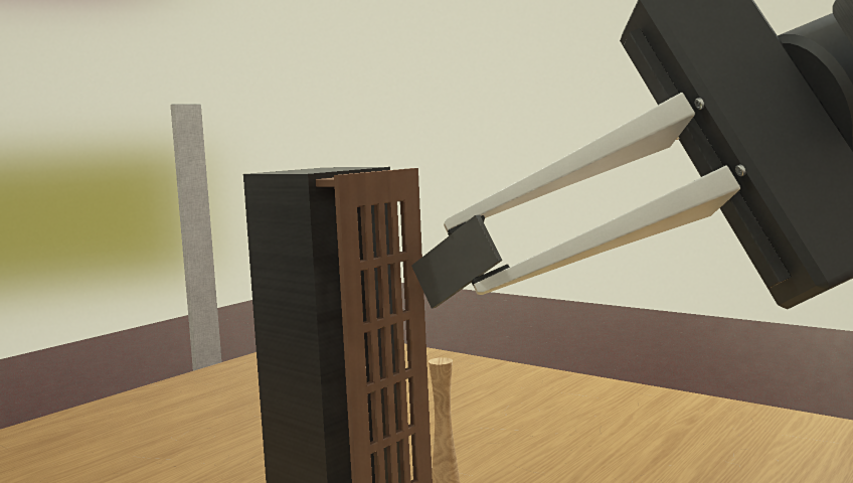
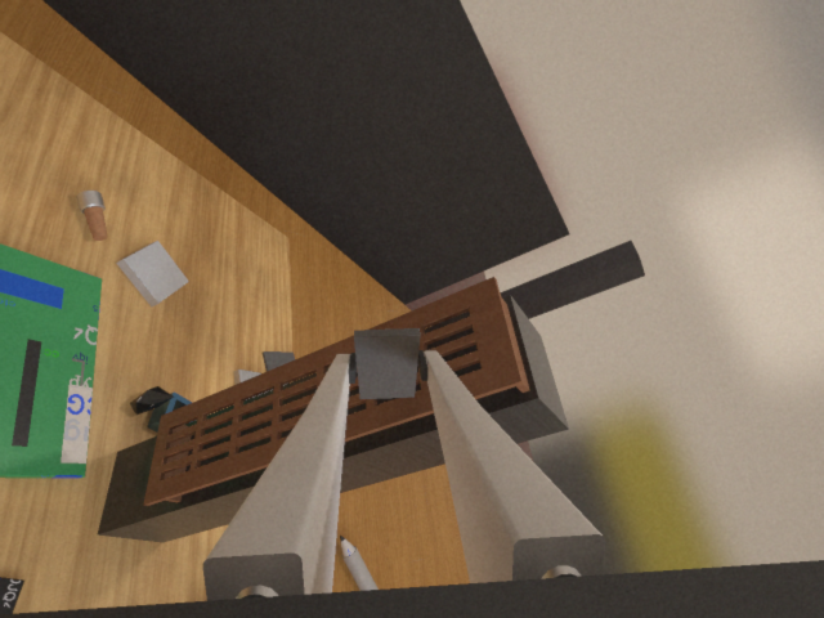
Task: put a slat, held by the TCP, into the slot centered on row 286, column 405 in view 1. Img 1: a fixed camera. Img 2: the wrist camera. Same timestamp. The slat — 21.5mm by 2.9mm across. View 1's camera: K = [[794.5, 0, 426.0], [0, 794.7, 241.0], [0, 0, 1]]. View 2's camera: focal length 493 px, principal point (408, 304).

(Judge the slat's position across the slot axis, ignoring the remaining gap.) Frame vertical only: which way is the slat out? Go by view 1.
Toward the top
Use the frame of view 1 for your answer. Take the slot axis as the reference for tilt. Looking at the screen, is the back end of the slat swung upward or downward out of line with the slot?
upward
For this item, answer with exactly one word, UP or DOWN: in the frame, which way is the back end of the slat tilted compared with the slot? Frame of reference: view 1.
UP
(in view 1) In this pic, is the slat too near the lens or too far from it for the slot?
Too far
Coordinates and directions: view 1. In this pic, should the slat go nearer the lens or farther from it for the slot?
Nearer
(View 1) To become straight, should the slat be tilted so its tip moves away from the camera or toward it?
It should be tilted so its tip moves toward the camera.
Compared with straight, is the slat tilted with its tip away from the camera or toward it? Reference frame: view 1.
It's tilted with its tip away from the camera.
